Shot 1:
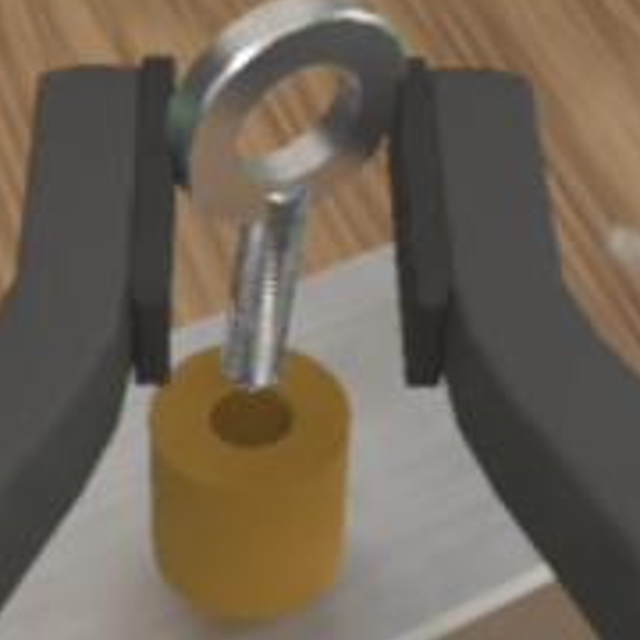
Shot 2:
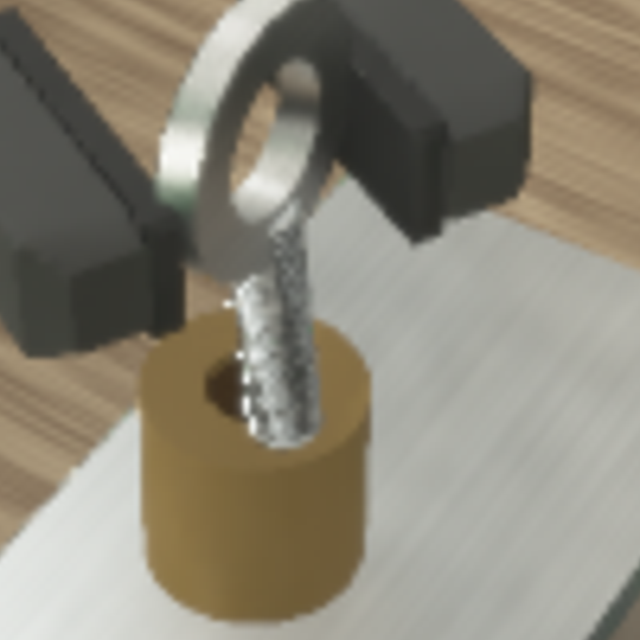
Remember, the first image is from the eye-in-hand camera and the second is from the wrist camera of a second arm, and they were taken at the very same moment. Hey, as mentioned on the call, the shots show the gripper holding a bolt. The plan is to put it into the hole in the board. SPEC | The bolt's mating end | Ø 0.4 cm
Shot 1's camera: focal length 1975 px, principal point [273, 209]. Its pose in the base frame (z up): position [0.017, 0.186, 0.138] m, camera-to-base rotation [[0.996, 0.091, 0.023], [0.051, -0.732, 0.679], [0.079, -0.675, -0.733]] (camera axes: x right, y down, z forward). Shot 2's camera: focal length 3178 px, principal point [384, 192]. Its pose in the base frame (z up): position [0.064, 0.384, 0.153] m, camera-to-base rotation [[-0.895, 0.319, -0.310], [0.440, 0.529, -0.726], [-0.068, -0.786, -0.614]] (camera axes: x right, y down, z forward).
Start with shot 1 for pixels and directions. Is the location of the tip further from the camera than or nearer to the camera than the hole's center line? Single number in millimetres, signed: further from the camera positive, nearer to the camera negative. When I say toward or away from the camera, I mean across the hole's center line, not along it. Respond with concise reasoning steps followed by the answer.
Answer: Shot 1: tip at [250, 368], hole at [249, 414]
Shot 2: tip at [285, 424], hole at [255, 385]
Let g be the gap along the axis, d the offset away from shot 1's camera, and s the offset to the right in shot 1
s ≈ 0.0 mm
In shot 1 it looks 2.9 mm out along the axis: 0.67 g + 0.74 d = 2.9
In shot 2 it looks -2.1 mm out along the axis: 0.71 g - 0.63 d - 0.32 s = -2.1
Solving: g = 0.3 mm, d = 3.7 mm
Answer: +3.7
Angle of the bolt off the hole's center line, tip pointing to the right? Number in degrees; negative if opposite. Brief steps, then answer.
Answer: Tip at [250, 368]
20 mm back along its center line: [286, 128]
If it were straight, that would be at [255, 126]
The difference has a component of 31.2 px to the right
At about 17.48 px/mm, that's 31.2 / 17.48 = 1.8 mm
Its rear end leans asin(1.8 / 20) = 5° that way, so its tip points to the left
Answer: -5
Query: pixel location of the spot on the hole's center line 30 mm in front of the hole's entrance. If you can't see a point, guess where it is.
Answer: [257, 28]
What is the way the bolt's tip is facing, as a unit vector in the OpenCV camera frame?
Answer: [-0.11, 0.74, 0.66]
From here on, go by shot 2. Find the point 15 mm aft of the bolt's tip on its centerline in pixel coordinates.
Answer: [265, 224]
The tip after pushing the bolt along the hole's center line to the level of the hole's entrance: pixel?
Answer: [285, 428]
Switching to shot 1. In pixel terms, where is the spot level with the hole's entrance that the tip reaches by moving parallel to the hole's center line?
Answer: [250, 372]
